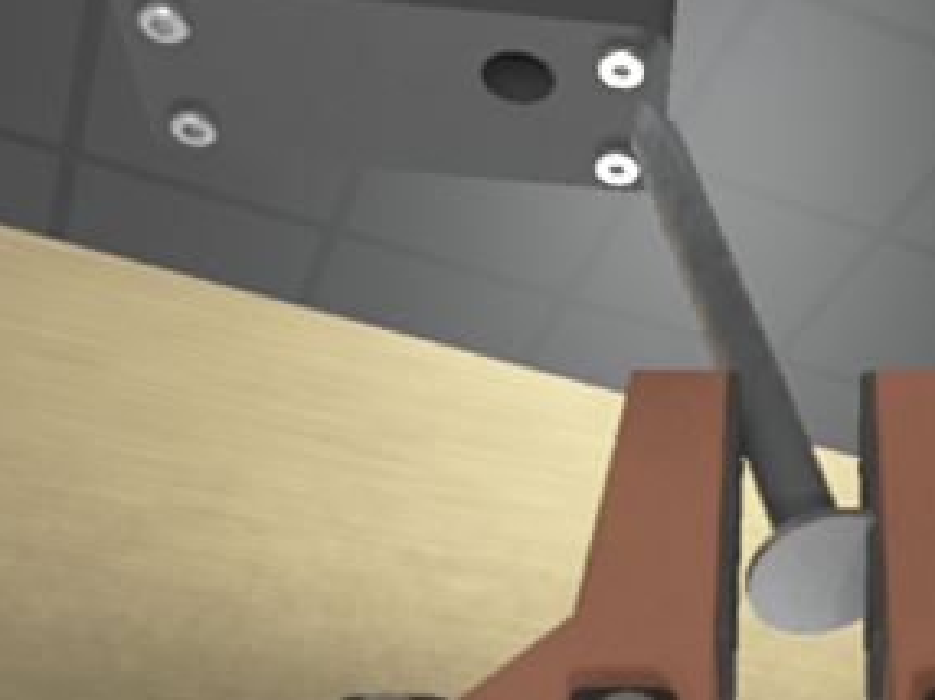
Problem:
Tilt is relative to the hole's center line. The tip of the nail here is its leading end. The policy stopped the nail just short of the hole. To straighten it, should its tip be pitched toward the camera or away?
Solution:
Its tip should be pitched toward the camera.
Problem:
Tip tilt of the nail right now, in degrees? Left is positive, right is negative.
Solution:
+12°
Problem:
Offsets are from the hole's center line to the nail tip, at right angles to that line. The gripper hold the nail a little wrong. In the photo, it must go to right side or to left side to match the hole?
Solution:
Left side
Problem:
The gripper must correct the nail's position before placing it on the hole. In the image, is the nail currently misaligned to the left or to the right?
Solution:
To the right
